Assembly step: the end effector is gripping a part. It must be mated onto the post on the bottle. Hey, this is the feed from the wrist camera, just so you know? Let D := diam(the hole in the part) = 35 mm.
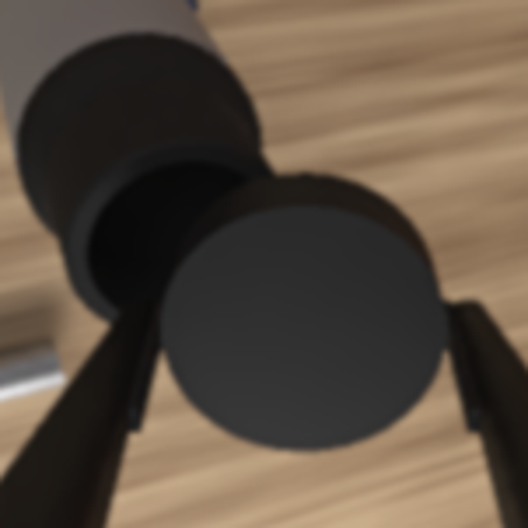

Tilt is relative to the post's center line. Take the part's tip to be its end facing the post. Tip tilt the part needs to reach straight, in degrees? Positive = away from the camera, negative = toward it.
-16°
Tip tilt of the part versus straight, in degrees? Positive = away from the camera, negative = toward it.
+16°
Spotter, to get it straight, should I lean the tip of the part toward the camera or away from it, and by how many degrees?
Toward the camera, 16°
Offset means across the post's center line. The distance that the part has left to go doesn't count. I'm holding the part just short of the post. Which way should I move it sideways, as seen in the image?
Left.
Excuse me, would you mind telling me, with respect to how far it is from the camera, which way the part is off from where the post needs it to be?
Too far from the camera
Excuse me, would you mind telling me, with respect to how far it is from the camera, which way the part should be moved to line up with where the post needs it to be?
Nearer the camera
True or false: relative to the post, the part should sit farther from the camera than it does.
False
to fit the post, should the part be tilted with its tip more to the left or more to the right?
left
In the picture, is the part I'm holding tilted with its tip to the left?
No
